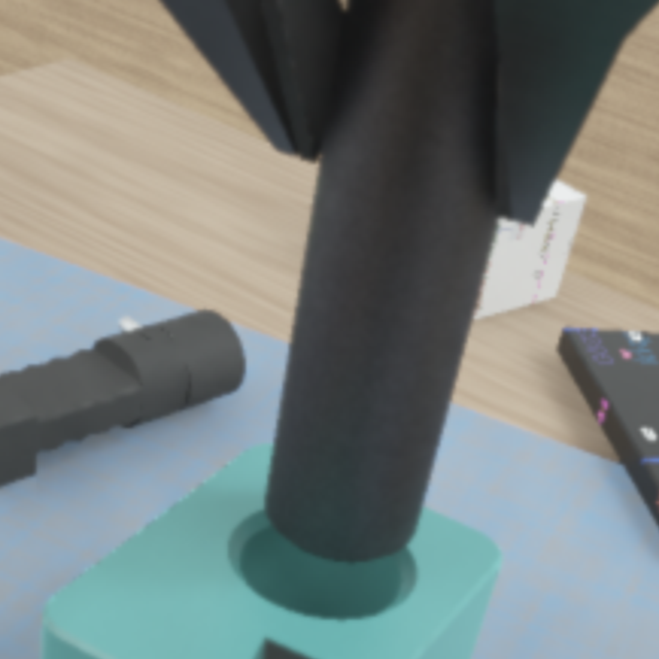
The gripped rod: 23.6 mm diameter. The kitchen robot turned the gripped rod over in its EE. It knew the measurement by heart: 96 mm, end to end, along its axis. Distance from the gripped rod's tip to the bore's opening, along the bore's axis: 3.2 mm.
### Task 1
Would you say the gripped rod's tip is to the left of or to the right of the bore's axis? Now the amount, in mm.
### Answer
right, 1 mm

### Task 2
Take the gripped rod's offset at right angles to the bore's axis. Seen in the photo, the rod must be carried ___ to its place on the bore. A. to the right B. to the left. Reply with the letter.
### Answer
B

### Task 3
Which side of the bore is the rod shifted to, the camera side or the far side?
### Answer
The far side, 6 mm.

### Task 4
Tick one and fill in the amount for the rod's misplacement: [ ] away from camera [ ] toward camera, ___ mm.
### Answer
Away from camera, 6 mm

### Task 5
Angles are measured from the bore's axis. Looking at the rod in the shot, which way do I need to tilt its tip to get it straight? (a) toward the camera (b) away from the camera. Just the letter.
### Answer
a

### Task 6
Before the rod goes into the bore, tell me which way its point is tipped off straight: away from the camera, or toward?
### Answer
Away

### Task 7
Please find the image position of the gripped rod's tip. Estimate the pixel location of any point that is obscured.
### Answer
x=338, y=521

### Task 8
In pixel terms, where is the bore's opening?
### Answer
x=322, y=558

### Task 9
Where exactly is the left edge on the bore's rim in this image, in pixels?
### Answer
x=241, y=542

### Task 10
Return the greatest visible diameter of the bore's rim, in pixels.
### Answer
166 px

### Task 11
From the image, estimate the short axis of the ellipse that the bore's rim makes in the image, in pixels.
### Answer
97 px

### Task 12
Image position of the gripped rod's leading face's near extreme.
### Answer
x=330, y=560

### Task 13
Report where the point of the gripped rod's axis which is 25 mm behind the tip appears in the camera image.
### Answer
x=369, y=377

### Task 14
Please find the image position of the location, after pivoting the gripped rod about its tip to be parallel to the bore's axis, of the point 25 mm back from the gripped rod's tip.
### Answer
x=370, y=374

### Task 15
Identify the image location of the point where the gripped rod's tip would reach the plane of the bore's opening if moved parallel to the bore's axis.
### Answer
x=335, y=539
